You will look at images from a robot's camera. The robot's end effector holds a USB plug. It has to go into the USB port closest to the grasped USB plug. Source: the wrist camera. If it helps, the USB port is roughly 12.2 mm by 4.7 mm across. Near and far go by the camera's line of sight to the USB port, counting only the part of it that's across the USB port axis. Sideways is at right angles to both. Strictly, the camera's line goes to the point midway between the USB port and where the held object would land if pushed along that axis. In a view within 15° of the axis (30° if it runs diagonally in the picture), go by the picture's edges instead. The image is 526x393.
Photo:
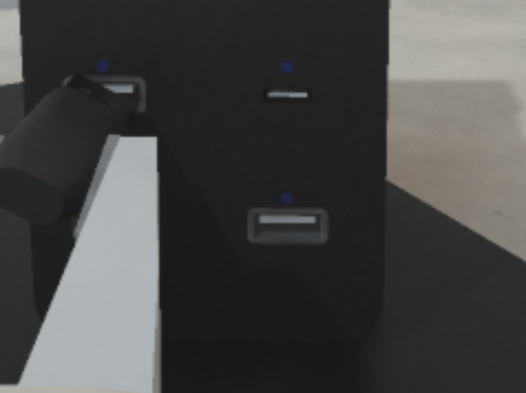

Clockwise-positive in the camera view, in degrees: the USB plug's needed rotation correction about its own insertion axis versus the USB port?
-26°
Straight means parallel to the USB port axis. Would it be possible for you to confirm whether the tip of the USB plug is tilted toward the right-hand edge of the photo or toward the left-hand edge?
It is tilted toward the right-hand edge.
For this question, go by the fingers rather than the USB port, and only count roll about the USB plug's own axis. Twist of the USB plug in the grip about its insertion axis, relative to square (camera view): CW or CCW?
CW
